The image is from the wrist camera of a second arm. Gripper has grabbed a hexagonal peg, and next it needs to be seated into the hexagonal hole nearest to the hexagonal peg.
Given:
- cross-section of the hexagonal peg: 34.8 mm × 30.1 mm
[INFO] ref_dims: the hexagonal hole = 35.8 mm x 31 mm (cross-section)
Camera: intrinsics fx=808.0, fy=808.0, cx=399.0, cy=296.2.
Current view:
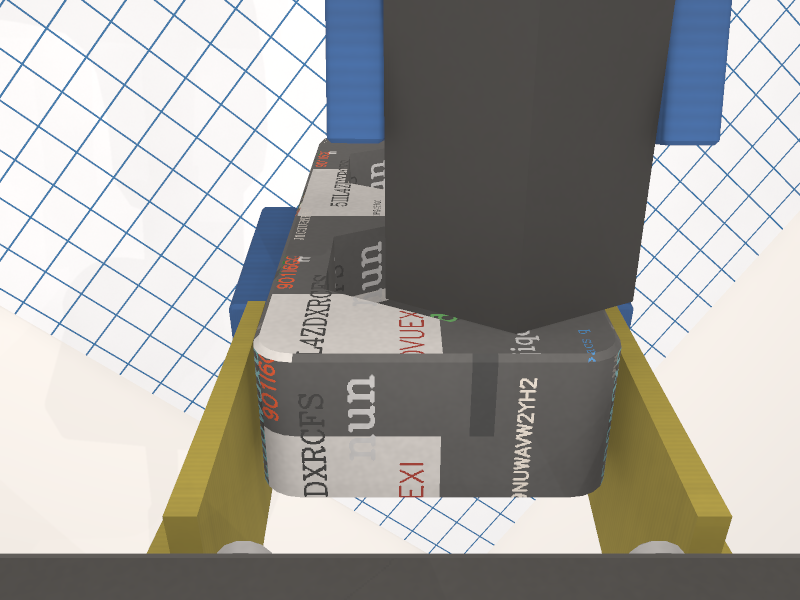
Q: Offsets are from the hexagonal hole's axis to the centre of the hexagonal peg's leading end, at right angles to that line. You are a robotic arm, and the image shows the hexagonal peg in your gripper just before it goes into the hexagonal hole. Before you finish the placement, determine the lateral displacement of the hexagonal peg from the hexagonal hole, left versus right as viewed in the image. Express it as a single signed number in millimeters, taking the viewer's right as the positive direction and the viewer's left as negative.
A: +8.0 mm
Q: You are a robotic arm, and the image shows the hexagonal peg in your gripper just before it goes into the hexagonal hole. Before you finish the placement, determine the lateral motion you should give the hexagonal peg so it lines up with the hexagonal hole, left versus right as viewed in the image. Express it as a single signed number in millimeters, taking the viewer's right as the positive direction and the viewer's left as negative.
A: -8.0 mm
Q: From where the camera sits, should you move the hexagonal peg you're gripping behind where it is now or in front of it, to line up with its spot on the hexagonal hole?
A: Behind
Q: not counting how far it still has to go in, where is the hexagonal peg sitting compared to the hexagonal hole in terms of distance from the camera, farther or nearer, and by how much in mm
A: nearer, 2.9 mm
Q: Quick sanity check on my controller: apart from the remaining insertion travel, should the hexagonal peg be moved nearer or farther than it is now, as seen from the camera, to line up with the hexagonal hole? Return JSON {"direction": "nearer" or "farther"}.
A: {"direction": "farther"}
